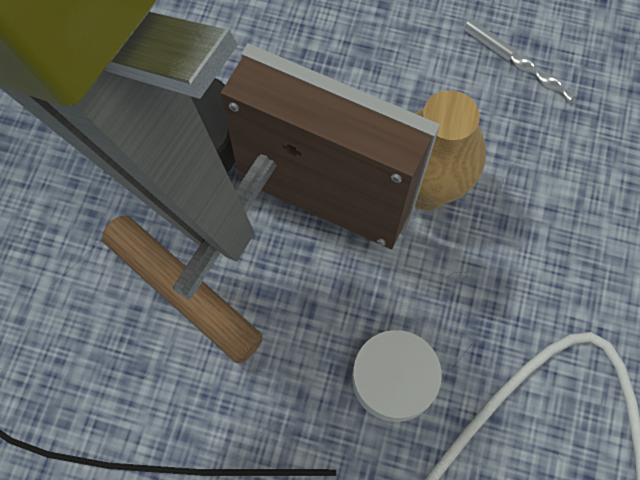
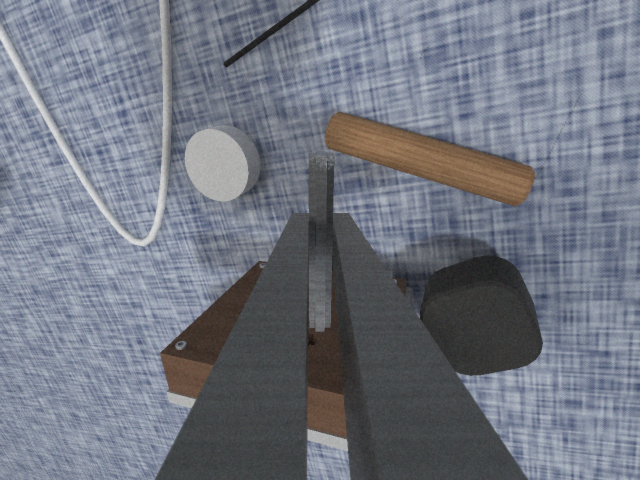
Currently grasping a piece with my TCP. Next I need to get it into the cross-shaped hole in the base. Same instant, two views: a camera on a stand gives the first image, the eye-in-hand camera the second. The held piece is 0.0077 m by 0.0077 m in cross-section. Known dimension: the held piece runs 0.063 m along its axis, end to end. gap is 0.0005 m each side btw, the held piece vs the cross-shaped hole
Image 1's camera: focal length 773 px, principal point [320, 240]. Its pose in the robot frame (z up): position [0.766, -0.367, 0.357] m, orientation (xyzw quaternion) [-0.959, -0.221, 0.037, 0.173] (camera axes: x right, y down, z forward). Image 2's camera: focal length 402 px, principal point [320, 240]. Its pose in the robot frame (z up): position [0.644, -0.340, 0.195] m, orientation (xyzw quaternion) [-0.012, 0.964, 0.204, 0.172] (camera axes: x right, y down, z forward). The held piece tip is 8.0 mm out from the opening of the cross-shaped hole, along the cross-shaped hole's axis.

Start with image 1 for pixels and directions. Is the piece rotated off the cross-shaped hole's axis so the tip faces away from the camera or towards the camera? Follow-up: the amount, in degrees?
Towards, 1.0°

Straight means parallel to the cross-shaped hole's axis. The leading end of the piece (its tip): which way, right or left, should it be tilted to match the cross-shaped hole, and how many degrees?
Left, 3.2°

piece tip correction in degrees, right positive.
-3.2

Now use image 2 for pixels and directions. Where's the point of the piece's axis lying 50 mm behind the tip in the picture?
[321, 195]

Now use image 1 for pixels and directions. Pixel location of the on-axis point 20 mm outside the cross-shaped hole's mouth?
[268, 192]

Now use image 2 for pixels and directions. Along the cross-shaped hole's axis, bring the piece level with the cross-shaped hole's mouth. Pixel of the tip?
[320, 343]

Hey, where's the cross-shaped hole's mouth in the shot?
[306, 339]

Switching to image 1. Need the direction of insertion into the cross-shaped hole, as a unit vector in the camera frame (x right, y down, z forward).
[0.44, -0.84, 0.32]

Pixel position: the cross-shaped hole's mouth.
[291, 150]

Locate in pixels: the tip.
[268, 159]

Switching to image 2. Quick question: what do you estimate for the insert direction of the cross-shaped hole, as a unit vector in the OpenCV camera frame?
[0.05, 0.92, 0.40]

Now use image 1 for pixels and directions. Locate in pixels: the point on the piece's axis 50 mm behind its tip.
[200, 264]

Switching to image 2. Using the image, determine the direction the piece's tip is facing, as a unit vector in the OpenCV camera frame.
[-0.01, 0.91, 0.41]

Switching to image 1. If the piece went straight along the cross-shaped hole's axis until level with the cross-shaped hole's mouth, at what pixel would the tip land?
[277, 143]

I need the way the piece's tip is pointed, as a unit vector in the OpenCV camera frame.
[0.49, -0.82, 0.30]

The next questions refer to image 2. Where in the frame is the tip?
[319, 326]

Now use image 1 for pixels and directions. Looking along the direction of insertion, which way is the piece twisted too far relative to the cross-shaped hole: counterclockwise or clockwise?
counterclockwise
